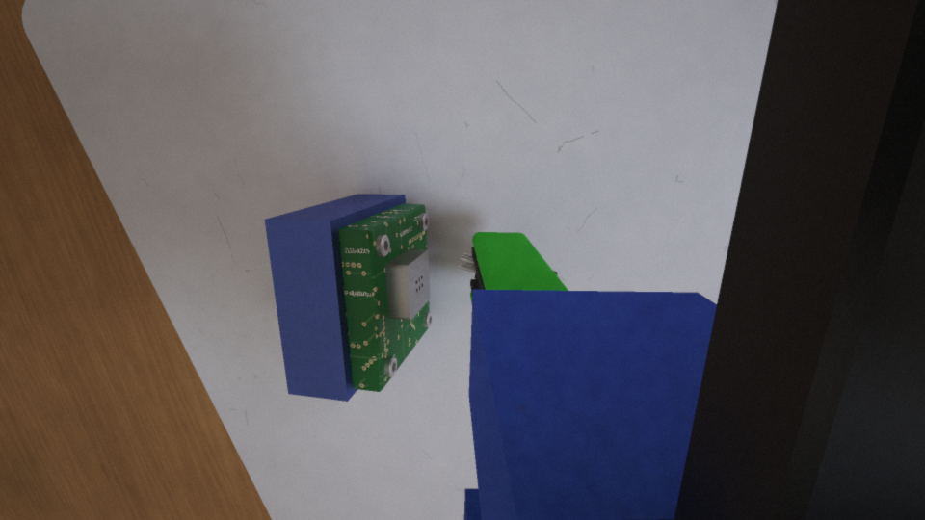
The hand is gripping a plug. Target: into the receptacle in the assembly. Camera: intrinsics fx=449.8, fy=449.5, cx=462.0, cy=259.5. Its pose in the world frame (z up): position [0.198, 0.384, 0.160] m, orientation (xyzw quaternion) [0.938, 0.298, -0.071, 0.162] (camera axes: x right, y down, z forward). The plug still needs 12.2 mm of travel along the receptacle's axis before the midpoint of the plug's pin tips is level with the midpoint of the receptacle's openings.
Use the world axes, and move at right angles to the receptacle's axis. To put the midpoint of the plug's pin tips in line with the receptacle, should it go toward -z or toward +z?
+z

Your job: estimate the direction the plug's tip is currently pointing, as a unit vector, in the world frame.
[-0.93, -0.37, -0.01]

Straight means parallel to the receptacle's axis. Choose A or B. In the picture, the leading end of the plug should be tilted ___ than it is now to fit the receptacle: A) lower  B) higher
A

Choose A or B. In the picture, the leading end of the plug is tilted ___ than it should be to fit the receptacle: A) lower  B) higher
B

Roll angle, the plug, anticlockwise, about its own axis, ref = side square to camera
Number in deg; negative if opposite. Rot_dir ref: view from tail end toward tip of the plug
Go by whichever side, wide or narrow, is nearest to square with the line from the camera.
+18.3

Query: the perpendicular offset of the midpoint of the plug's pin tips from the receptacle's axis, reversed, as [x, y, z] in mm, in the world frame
[3.7, -5.4, 5.0]

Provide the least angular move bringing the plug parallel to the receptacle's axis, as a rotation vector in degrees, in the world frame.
[0, 0, 13]
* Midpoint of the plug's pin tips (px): [461, 260]
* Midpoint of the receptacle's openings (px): [419, 283]
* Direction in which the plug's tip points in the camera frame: [-0.95, -0.25, 0.17]
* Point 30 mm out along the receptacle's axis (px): [516, 289]
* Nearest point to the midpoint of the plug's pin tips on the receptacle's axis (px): [458, 285]
